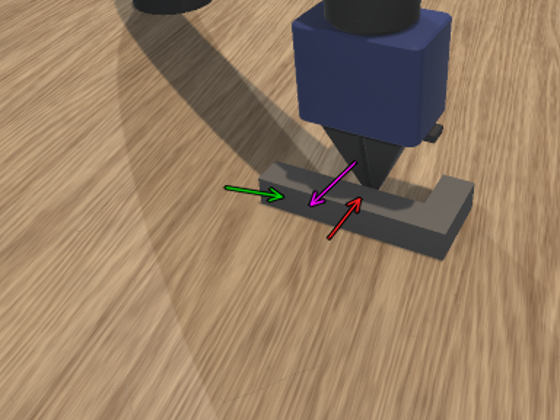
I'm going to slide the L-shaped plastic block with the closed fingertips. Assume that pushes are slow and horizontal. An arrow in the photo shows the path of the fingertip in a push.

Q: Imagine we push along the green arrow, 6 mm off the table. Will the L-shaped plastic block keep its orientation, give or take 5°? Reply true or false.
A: true

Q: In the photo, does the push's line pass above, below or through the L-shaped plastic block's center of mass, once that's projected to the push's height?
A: Through it

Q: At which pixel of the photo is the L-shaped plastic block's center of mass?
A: [373, 207]

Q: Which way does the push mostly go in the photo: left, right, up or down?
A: right
